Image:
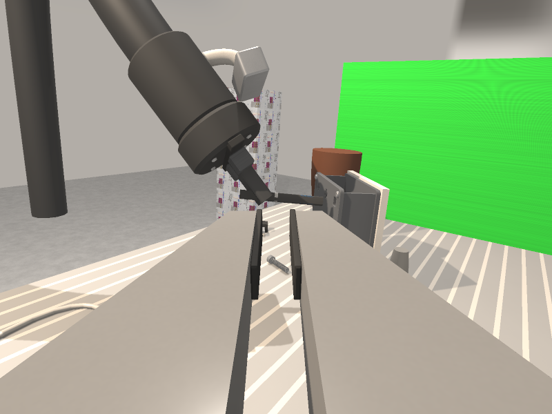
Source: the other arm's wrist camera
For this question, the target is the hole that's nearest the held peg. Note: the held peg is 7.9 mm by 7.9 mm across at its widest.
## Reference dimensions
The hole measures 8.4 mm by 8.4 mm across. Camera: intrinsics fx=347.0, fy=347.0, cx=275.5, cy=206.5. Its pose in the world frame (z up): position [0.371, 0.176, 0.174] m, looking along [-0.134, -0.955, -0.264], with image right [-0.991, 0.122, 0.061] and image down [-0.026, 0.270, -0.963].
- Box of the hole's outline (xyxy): [332, 196, 336, 206]
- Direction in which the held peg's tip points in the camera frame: [0.99, 0.09, 0.05]
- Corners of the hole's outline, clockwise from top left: [333, 196], [336, 198], [335, 206], [332, 204]
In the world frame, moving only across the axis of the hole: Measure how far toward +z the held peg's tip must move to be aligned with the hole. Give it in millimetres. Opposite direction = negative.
0.5
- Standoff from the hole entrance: 11.6 mm
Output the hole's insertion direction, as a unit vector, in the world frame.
[-1.00, 0.00, 0.00]
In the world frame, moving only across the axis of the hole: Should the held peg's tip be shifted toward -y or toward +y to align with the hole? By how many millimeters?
Hard to tell from this view: somewhere between 4.0 mm -y and 7.0 mm +y. A closer look or another angle would help.
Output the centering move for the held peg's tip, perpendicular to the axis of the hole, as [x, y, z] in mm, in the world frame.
[0.0, 0.8, 0.5]
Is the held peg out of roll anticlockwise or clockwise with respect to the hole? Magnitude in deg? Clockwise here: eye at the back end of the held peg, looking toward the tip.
Unclear from this view: somewhere between 11 degrees anticlockwise and 66 degrees anticlockwise. A closer look or another angle would help.
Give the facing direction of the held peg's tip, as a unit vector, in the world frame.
[-0.99, 0.10, -0.04]
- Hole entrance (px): [334, 201]
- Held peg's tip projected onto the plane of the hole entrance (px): [334, 201]
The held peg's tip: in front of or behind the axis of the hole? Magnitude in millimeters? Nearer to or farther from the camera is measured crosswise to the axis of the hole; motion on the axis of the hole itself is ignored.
Can't tell exactly from this view: somewhere between 11.0 mm in front and 3.0 mm behind. I'd look again from closer, or from another side.
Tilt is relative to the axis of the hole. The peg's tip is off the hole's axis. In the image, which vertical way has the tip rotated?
Down
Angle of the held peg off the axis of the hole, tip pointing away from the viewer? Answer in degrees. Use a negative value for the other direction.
-5
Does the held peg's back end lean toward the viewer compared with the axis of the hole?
No
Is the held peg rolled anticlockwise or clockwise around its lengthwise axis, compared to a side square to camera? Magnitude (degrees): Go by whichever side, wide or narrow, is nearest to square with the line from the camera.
Unclear from this view: probably between 35 degrees clockwise and 20 degrees anticlockwise. I'd look again from closer, or from another side.
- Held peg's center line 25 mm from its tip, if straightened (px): [296, 200]
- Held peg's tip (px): [322, 201]
